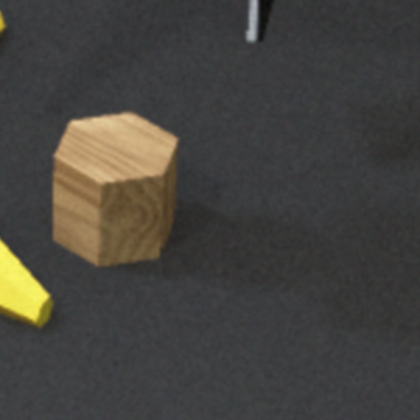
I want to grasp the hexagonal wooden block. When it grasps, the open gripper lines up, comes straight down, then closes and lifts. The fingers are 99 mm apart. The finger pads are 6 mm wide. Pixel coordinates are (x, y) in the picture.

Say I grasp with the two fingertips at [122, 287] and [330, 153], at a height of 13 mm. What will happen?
The fingers miss it, and close on air.
